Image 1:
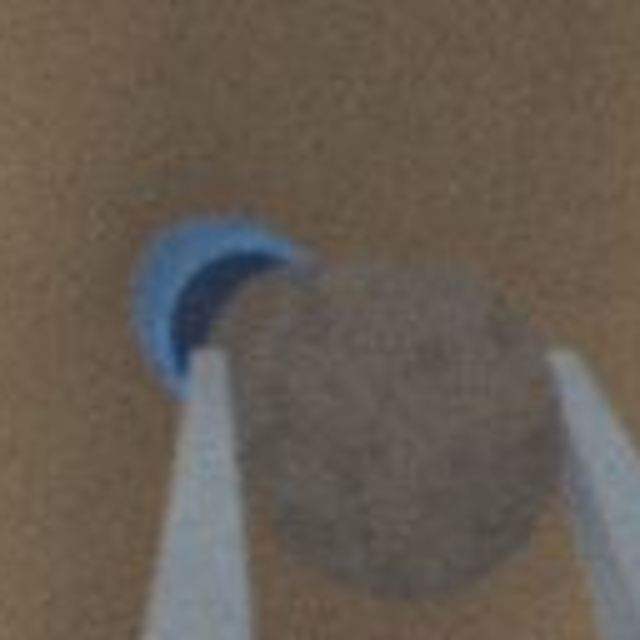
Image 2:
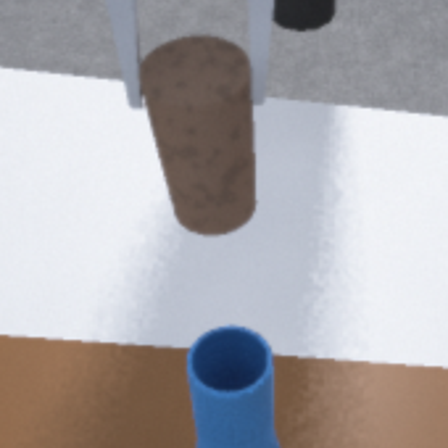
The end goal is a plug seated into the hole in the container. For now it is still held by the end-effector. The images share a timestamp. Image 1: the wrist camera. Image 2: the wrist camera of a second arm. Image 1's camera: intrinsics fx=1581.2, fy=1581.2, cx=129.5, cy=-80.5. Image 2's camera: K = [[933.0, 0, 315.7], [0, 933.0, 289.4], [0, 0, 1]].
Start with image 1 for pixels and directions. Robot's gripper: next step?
Swing the plug's tail end 3 deg left, pivoting on its leading end. Move the plug 1.1 mm down in the image. Then push it straight in.
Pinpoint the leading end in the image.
[308, 370]
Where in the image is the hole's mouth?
[251, 333]
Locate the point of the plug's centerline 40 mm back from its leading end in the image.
[389, 417]
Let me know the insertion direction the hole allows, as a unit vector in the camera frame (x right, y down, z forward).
[0.00, 0.19, 0.98]
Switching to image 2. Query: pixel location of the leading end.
[215, 205]
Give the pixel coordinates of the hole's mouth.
[229, 359]
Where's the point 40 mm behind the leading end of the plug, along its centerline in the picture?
[196, 82]
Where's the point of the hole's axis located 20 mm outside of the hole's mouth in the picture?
[226, 322]
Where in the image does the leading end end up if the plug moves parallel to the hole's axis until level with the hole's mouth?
[228, 362]
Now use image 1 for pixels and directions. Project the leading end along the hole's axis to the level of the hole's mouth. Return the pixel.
[254, 326]
